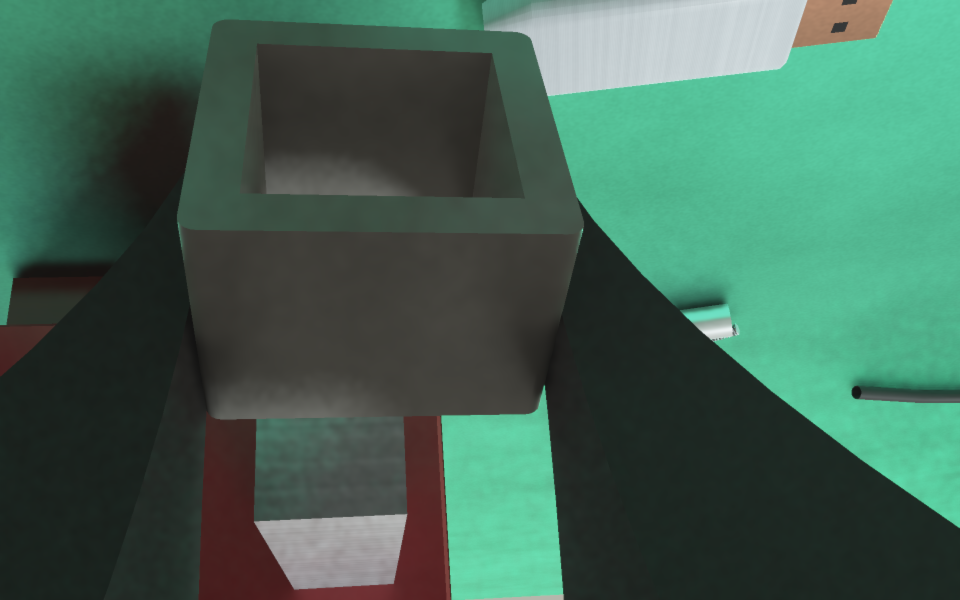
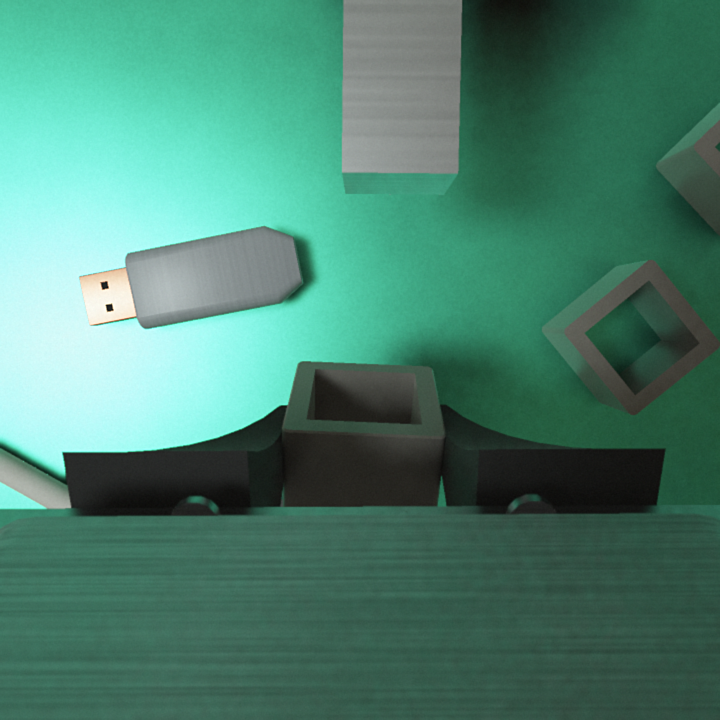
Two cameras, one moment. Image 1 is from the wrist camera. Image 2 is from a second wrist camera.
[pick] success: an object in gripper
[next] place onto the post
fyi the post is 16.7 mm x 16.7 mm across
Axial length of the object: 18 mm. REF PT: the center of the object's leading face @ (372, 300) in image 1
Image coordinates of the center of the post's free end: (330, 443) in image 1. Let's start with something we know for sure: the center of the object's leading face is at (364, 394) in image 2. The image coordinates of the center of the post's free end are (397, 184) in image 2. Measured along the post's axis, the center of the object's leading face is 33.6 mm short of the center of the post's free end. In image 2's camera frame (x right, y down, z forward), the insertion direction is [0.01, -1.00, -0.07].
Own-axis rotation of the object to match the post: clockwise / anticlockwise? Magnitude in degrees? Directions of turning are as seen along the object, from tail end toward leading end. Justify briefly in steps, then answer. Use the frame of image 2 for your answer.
Across its leading end, its midline runs from (290, 391) to (439, 398)
Matched to the post, that would run from (290, 391) to (439, 398)
So it's rolled about 0°
Answer: 0°

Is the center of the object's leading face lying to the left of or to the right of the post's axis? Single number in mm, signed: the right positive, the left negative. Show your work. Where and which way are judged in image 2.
Leading end at (364, 394), post at (397, 184)
Gap along the axis ≈ 33.6 mm
Pushed straight on, it lands at (367, 187)
Its miss has a component of 29.7 px to the left
Scale that way ≈ 6.29 px/mm
Offset = 29.7 / 6.29 = 4.7 mm
Answer: -4.7

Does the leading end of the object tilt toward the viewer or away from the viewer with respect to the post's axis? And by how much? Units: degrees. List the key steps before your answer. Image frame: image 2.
If it were straight, the object would be seen about 97° from end-on
It's seen about 118° from end-on
Its tail end leans 118 - 97 = 21° away from the viewer, so its leading end points toward the viewer
Answer: Toward, 21°

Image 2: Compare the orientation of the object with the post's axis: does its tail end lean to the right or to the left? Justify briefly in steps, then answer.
Leading end at (364, 394)
10 mm back along its center line: (362, 446)
If it were straight, that would be at (364, 454)
The difference has a component of 2.5 px to the left
At about 5.93 px/mm, that's 2.5 / 5.93 = 0.4 mm
Its tail end leans asin(0.4 / 10) = 2° that way, so its leading end points to the right
Answer: Left

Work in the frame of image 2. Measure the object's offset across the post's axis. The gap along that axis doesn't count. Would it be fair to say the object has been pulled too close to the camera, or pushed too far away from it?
pushed

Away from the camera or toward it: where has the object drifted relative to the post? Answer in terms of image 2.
Away from it
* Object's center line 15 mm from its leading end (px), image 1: (379, 152)
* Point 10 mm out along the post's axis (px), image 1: (327, 418)
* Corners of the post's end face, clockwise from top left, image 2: (341, 172), (458, 173), (444, 194), (345, 193)
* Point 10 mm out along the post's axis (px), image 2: (396, 248)
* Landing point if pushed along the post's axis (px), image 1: (371, 418)

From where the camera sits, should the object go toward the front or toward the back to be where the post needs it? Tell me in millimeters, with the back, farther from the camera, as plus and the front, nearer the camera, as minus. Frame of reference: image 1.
-2.6 mm

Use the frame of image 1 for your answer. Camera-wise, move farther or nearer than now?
Nearer
